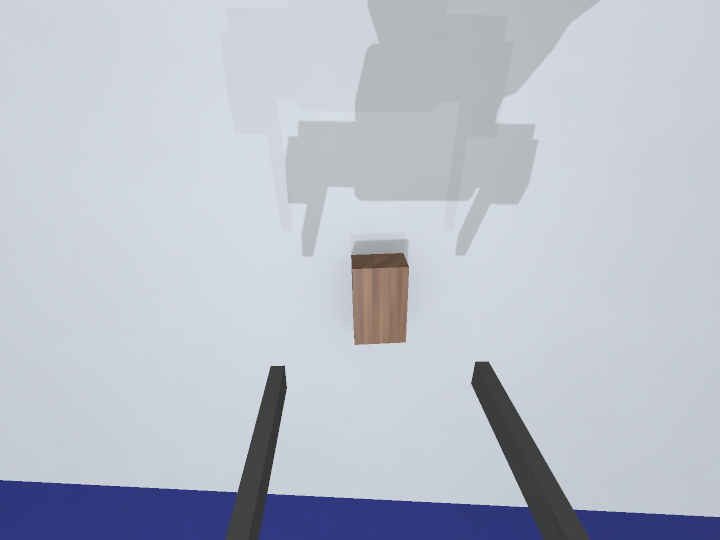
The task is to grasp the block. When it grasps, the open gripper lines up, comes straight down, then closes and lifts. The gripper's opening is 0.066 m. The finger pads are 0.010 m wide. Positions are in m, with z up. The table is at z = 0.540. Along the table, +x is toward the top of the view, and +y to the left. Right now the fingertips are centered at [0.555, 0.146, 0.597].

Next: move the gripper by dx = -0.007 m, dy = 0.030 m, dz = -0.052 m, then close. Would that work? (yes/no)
no

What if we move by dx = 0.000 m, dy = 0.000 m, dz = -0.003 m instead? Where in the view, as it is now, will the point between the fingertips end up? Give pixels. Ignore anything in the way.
[379, 366]

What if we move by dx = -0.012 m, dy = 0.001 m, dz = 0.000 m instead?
[376, 398]

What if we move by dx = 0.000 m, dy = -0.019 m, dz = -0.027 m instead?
[419, 327]

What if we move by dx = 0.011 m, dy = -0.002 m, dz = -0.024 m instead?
[379, 310]
